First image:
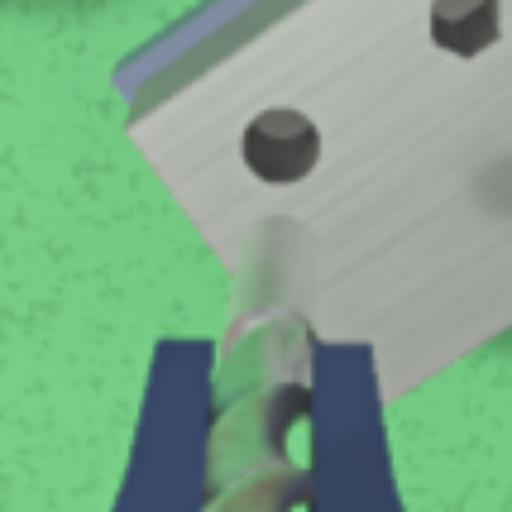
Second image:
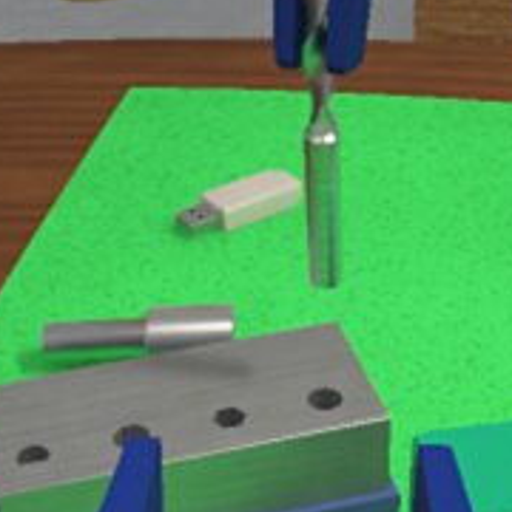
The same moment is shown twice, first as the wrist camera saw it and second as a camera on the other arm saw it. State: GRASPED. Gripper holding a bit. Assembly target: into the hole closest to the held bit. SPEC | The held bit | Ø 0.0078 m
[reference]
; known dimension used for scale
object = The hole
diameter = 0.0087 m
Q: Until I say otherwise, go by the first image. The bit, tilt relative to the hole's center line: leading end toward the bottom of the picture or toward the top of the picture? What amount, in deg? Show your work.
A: Leading end at (280, 253)
50 mm back along its center line: (267, 388)
If it were straight, that would be at (274, 444)
The difference has a component of 55.1 px toward the top of the picture
At about 12.83 px/mm, that's 55.1 / 12.83 = 4.3 mm
Its rear end leans asin(4.3 / 50) = 5° that way, so its leading end points toward the bottom of the picture
Final answer: down, 5 degrees

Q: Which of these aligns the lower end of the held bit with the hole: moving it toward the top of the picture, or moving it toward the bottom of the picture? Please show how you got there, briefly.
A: Leading end at (280, 253), hole at (281, 146)
Gap along the axis ≈ 32.2 mm
Pushed straight in, it lands at (283, 171)
Its miss has a component of 25.2 px toward the bottom of the picture
Scale that way ≈ 8.99 px/mm
Offset = 25.2 / 8.99 = 2.8 mm
Final answer: up

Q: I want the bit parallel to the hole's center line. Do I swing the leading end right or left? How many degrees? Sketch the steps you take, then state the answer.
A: Leading end at (280, 253)
50 mm back along its center line: (267, 388)
If it were straight, that would be at (274, 444)
The difference has a component of 7.8 px left
At about 13.69 px/mm, that's 7.8 / 13.69 = 0.6 mm
Its rear end leans asin(0.6 / 50) = 1° that way, so its leading end points right
Final answer: left, 1 degree
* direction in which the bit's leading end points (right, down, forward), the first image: [0.04, -0.25, 0.97]
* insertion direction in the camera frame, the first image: [0.03, -0.33, 0.94]
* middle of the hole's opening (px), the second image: (324, 399)
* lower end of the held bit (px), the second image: (326, 281)
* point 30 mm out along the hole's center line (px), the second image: (323, 296)
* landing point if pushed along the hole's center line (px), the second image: (327, 392)
